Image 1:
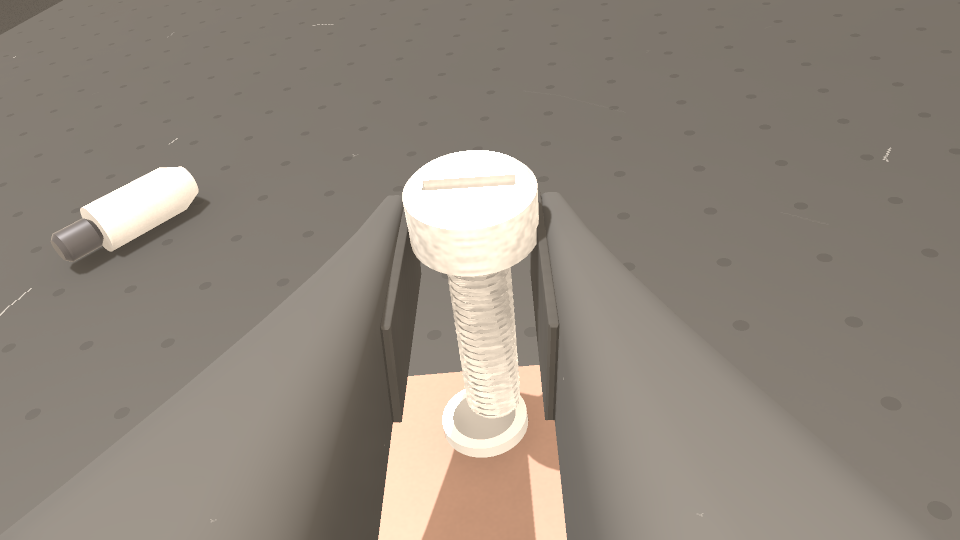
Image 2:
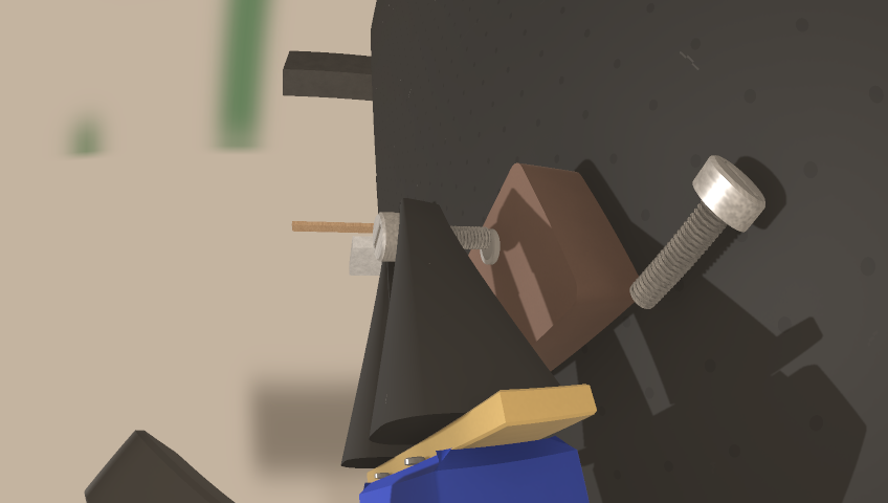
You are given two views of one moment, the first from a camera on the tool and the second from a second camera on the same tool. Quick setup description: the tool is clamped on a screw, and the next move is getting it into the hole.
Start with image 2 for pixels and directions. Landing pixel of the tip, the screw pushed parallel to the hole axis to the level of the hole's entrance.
(486,238)

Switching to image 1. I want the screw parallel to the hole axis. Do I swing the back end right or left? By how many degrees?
left, 3 degrees

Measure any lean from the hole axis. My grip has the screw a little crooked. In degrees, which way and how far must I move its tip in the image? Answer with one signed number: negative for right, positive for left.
-3°

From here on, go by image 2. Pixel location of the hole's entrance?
(487,246)

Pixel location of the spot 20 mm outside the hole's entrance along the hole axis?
(442,245)

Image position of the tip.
(485,238)

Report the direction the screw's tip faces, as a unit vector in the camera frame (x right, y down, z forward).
[0.92, 0.00, 0.38]

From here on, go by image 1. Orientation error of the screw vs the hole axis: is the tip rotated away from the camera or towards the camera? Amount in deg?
away, 4 degrees

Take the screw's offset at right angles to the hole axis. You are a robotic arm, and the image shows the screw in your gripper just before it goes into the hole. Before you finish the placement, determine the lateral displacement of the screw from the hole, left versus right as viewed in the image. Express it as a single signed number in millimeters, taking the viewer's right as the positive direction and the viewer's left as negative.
+2 mm

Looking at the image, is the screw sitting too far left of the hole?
No

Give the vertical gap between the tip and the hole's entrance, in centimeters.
0.1 cm

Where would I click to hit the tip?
(493,397)

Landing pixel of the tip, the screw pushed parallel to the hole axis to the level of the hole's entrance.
(494,400)

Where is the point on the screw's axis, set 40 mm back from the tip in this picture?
(473,223)

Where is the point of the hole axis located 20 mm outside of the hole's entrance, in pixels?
(467,331)

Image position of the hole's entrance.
(484,414)

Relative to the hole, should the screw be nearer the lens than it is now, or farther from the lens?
Nearer

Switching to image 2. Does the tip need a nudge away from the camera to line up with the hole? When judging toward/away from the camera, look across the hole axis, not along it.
no

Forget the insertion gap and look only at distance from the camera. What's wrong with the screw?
Too far from the camera.
